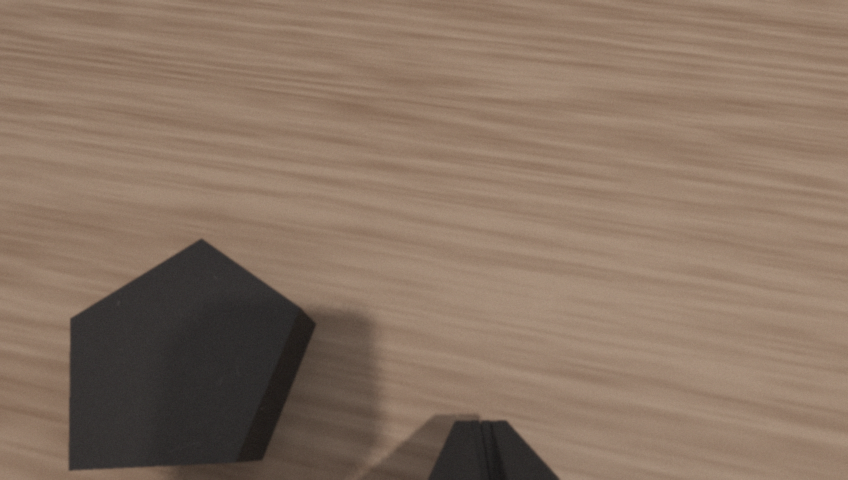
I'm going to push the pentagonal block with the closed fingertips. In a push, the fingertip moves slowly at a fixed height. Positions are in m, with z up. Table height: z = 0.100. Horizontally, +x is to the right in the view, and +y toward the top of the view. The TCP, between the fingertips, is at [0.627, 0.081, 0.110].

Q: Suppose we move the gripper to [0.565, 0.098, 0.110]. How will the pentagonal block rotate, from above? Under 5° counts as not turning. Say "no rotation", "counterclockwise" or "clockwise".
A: no rotation

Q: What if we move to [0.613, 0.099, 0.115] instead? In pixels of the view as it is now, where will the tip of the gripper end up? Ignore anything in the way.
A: [414, 353]
